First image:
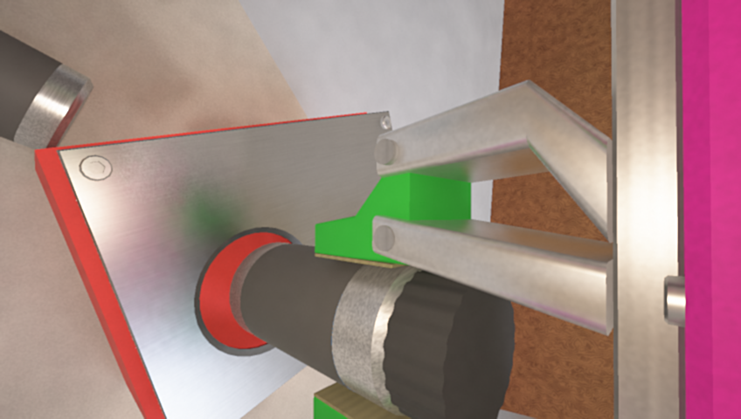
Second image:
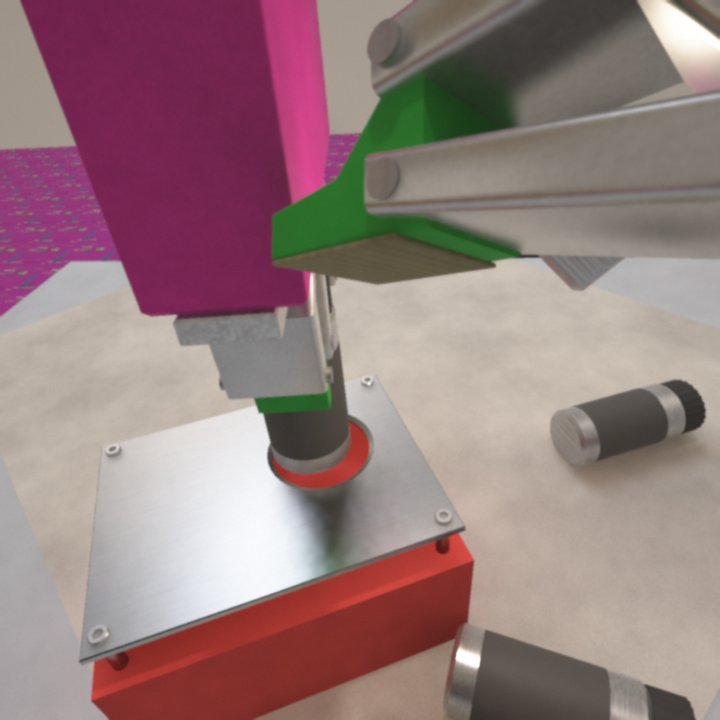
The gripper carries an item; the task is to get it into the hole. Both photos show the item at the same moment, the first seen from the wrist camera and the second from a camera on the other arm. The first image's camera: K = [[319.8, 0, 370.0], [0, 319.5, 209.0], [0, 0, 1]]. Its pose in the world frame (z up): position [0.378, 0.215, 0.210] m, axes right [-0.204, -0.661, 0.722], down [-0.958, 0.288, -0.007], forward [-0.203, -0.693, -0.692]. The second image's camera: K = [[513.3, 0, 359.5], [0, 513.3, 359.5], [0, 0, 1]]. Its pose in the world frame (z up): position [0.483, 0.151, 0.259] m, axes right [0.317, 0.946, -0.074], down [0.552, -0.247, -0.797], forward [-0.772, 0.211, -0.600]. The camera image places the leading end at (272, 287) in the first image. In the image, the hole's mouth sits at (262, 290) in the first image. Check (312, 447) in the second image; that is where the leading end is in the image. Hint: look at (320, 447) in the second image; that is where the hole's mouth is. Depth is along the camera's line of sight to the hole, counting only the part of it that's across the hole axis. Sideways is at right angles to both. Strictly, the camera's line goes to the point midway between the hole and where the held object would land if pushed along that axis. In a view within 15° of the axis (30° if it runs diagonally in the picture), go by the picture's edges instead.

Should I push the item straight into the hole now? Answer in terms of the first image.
Yes. It's lined up and straight, so guide it straight in.
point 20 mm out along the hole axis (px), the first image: (295, 301)
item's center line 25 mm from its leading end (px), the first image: (316, 300)
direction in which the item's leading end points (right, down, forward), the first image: [-0.72, 0.01, 0.69]
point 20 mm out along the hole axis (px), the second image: (314, 411)
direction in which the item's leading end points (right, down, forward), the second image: [0.07, 0.80, 0.60]
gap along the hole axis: 1.2 mm
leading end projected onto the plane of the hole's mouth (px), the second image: (313, 449)
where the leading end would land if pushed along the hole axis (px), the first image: (270, 286)
